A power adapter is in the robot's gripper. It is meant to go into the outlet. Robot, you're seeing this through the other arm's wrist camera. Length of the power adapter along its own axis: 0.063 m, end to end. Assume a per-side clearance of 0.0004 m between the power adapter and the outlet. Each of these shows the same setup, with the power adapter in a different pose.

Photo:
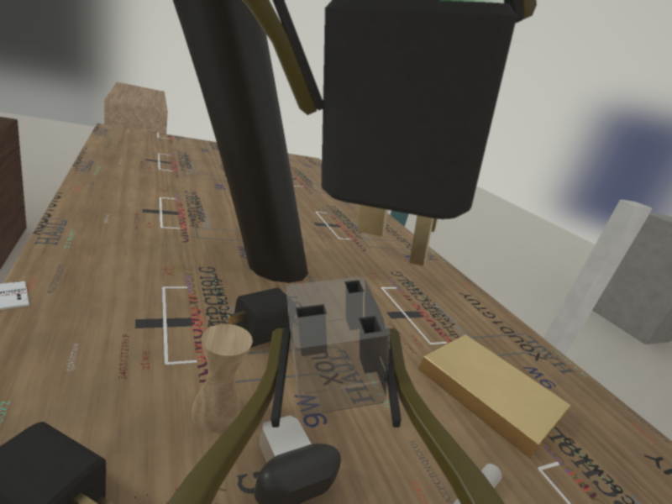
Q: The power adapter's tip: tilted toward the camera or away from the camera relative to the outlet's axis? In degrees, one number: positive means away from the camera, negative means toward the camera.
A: 3

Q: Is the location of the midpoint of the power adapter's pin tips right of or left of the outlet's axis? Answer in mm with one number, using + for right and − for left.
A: 19.3

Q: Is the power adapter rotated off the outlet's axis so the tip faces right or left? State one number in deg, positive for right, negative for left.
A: -4

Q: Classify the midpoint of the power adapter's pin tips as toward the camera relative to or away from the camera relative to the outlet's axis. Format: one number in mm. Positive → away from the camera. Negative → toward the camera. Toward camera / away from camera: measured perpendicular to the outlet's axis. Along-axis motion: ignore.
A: 7.9
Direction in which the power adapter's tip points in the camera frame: [-0.04, 0.85, 0.52]

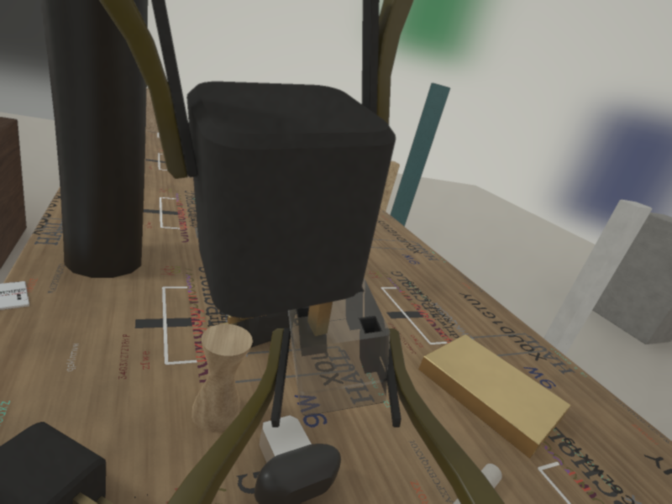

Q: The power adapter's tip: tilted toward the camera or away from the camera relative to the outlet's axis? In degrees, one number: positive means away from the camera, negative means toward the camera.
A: 9

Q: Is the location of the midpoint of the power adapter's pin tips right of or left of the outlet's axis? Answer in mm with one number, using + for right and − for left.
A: -18.3

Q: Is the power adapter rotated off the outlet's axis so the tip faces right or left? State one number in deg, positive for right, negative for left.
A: -8

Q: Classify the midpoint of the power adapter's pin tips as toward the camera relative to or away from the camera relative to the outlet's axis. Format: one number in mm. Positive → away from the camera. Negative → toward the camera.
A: -3.7
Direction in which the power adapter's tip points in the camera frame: [-0.14, 0.80, 0.58]

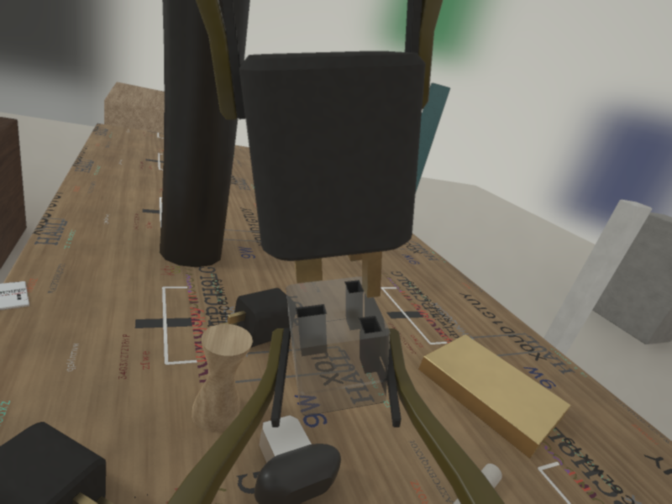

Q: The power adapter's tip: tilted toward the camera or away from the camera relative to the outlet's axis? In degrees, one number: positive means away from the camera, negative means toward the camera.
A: 0

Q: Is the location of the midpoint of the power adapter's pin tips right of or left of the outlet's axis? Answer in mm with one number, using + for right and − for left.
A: 0.0

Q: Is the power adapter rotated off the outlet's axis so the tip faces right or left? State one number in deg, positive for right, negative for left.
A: 0

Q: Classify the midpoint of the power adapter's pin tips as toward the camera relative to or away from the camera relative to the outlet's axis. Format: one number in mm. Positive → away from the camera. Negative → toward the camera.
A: 0.0
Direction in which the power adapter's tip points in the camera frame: [0.02, 0.88, 0.47]

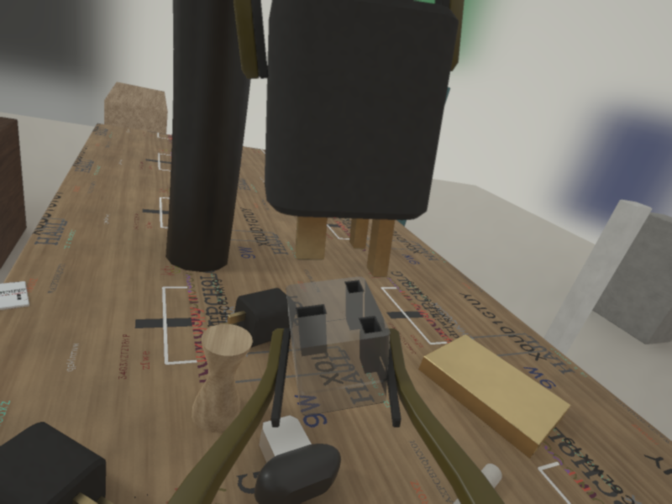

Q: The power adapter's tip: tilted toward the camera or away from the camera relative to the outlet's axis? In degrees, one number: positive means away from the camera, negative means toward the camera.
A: -8

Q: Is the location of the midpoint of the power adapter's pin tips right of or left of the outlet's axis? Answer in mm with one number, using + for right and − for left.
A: 0.8

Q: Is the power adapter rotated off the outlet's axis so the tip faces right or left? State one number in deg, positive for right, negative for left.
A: -6

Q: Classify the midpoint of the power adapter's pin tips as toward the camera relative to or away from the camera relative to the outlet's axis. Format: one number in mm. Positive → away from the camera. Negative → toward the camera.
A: -5.3
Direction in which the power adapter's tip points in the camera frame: [-0.09, 0.94, 0.34]

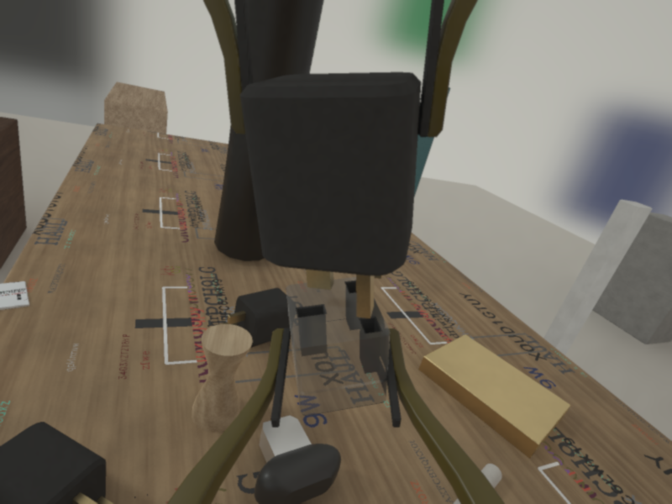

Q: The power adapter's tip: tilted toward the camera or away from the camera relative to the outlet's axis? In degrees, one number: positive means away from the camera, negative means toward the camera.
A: 0

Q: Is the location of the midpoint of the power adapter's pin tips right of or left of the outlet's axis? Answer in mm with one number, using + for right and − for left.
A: 3.2

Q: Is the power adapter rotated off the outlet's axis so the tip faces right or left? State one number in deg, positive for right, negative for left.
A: 1

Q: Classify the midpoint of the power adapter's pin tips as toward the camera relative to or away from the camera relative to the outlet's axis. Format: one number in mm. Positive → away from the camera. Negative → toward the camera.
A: 1.6
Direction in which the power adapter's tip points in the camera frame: [0.04, 0.88, 0.47]

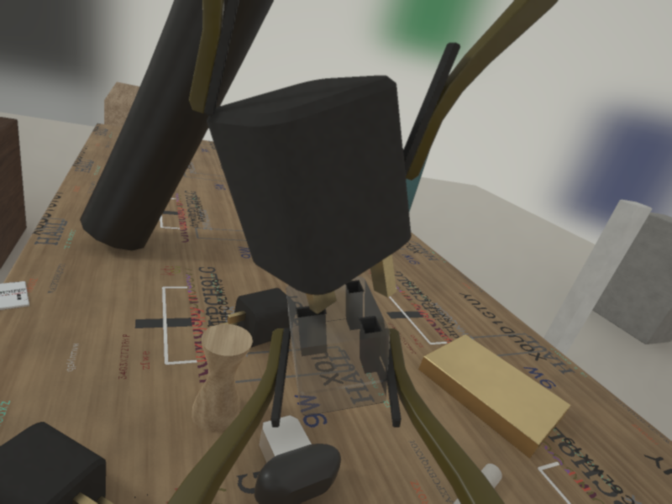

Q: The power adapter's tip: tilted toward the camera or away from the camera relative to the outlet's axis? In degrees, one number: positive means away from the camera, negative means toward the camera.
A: 1

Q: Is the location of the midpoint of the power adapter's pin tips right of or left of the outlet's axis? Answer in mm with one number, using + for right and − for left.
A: 2.6

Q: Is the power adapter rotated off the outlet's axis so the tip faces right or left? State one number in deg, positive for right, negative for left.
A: 9

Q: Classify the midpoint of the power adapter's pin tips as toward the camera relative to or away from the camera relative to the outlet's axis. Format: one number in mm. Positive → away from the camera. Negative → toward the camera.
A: 1.5
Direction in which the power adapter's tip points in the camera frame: [0.18, 0.85, 0.49]

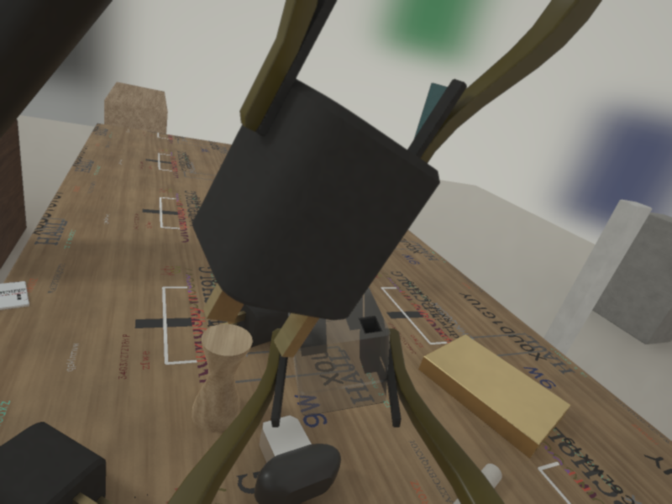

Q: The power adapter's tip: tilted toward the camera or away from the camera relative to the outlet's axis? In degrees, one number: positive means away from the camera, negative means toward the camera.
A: -4

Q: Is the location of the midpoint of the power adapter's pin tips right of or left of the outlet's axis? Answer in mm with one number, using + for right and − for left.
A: -28.2

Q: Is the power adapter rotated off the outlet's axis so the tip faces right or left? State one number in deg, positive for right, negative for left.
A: -34

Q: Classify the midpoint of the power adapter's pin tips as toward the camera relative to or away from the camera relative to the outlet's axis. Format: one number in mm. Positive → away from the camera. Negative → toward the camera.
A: -12.1
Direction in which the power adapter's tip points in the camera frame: [-0.52, 0.81, 0.27]

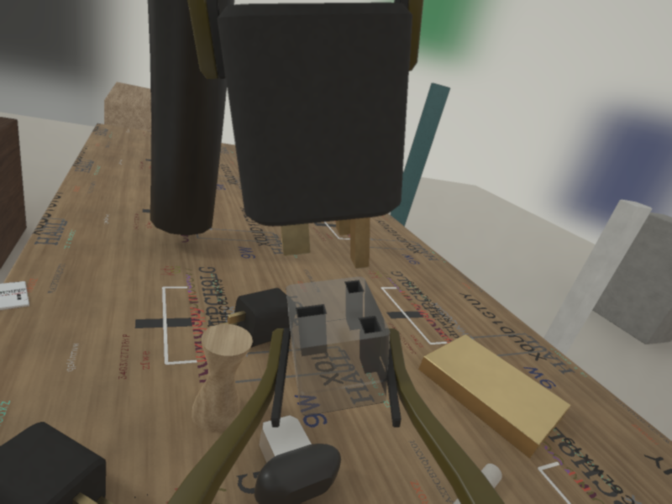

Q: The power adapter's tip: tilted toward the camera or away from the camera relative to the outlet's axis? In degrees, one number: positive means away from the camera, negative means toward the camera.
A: 0

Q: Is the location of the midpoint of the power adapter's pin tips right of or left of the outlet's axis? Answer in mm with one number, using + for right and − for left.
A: -3.4

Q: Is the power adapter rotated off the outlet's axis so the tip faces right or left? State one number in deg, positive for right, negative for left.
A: 0

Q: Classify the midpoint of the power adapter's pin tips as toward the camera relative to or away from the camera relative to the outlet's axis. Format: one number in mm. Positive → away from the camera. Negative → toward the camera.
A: 1.0
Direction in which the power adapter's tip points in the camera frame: [0.02, 0.88, 0.47]
